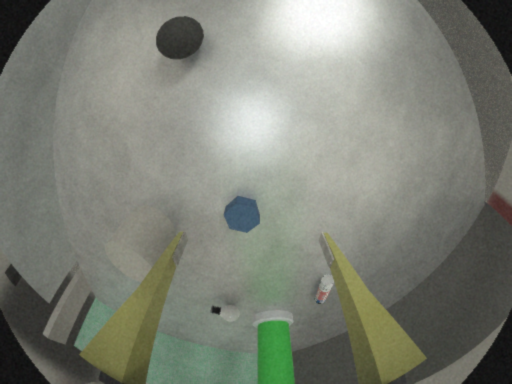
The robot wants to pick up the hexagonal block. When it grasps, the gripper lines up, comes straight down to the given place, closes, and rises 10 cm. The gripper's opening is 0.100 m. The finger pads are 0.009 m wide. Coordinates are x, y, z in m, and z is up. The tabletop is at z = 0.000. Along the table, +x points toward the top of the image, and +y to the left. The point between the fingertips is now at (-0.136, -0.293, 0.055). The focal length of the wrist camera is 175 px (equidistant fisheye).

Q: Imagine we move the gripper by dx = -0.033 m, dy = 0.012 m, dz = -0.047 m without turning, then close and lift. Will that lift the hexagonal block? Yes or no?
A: No

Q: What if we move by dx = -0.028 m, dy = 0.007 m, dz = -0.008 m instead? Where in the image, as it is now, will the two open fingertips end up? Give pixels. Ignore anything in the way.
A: (190, 251) and (302, 253)

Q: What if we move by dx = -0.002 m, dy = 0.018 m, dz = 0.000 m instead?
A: (167, 235) and (296, 239)
